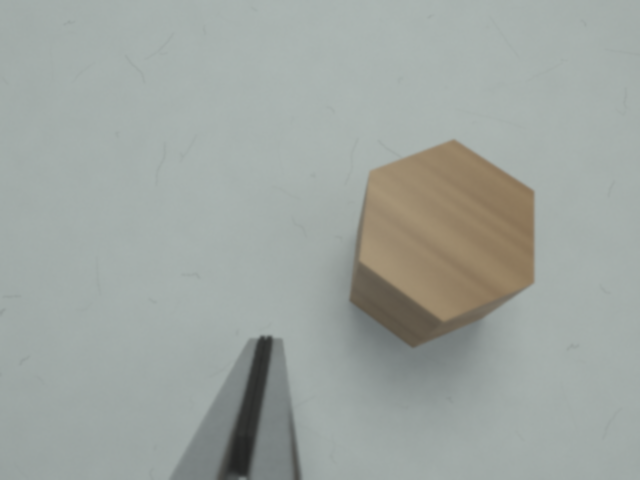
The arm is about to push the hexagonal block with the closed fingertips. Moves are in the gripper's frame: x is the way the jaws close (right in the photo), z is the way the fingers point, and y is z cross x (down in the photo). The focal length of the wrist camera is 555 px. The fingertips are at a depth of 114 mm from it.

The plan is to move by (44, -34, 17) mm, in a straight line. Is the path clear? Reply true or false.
false

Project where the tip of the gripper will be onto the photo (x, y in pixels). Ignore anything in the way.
(469, 177)
